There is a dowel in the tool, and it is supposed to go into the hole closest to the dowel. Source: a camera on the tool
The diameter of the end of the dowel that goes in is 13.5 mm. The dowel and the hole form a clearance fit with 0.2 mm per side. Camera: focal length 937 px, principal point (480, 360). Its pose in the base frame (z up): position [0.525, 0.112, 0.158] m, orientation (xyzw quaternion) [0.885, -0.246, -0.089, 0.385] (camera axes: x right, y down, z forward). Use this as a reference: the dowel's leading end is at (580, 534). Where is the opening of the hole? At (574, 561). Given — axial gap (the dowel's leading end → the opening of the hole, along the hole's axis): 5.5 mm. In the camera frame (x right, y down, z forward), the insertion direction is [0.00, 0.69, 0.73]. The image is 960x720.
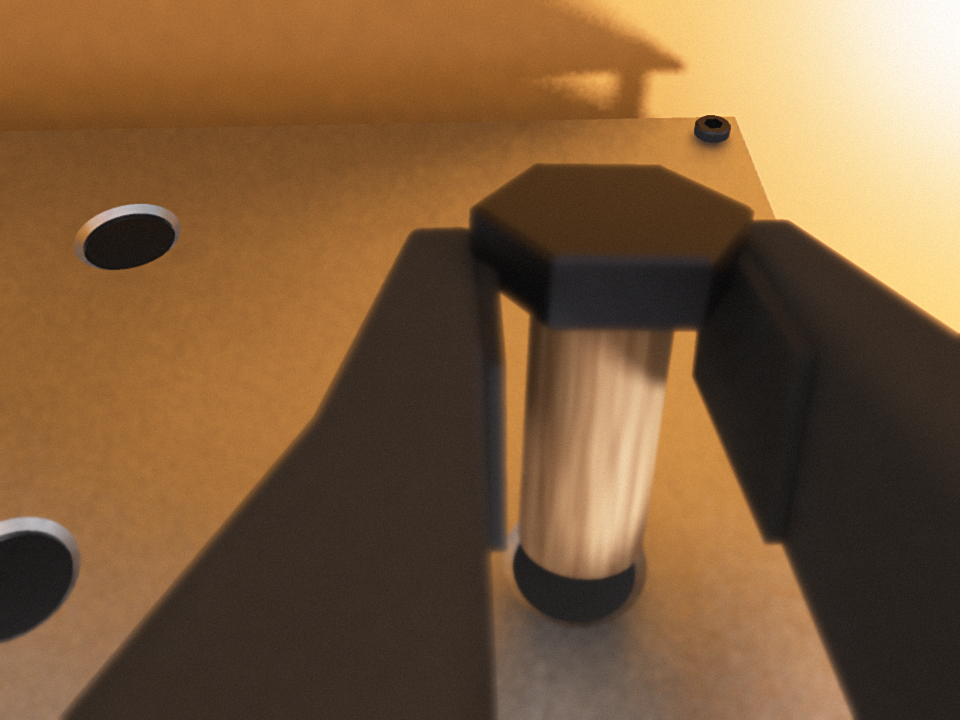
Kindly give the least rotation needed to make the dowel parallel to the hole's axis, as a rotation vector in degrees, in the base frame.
[13, -7, 2]

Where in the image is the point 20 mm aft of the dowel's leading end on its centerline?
(595, 379)

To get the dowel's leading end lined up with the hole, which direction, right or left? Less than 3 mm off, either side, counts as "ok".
ok

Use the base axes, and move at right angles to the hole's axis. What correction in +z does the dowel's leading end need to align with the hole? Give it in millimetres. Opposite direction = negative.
0.1

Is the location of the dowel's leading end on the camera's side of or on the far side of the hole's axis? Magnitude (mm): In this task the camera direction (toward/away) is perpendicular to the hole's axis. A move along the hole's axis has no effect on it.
0.1 mm to the far side

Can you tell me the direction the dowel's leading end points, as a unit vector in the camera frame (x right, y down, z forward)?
[-0.02, 0.85, 0.52]

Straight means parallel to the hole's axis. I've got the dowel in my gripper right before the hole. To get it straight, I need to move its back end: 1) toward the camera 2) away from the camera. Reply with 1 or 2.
1

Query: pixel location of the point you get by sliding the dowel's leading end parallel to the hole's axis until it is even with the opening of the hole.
(576, 561)

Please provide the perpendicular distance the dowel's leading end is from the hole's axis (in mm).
0.2
